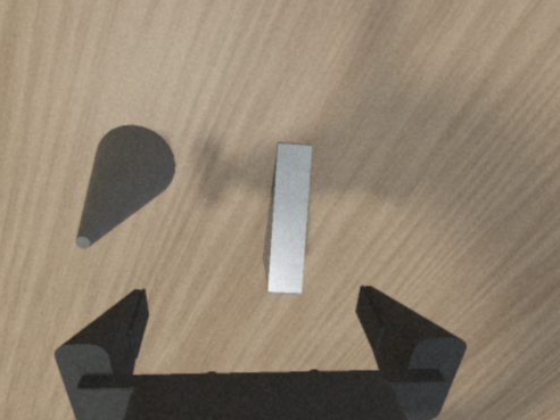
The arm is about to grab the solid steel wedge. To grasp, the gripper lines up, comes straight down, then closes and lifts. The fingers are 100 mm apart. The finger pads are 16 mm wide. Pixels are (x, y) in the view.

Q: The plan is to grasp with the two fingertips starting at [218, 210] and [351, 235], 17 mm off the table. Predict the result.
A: It's held firmly, and lifts cleanly.
